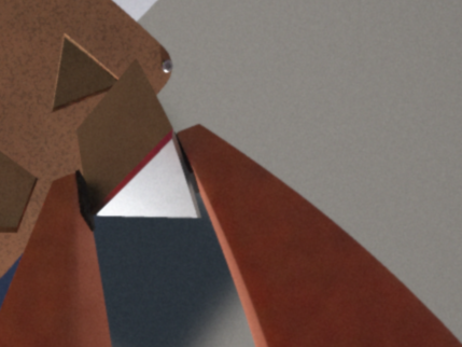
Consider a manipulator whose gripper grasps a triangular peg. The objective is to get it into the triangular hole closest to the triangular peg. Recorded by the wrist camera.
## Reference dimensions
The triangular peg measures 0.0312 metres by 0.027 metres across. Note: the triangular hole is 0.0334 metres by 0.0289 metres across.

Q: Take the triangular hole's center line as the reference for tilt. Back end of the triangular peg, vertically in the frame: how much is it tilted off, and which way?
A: 21°, down
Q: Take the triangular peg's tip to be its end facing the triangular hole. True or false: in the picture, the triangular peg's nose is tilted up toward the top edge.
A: True
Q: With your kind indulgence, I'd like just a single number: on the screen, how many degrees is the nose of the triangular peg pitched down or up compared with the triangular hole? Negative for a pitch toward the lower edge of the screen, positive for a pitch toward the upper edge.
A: +21°
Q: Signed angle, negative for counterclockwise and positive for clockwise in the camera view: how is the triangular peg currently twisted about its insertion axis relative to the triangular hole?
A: 23°
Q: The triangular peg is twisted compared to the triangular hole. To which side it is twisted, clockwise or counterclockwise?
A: Clockwise
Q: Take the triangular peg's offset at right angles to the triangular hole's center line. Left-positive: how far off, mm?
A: -7.0 mm
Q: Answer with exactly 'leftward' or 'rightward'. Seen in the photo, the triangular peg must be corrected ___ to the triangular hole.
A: leftward
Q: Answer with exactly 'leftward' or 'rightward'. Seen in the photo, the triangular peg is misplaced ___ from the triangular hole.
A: rightward
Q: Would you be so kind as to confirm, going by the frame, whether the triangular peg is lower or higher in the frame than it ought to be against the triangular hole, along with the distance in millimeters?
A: Lower, 6.2 mm
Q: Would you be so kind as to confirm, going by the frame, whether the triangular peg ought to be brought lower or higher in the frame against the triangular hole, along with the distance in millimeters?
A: Higher, 6.2 mm
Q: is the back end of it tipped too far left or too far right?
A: left
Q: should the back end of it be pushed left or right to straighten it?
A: right
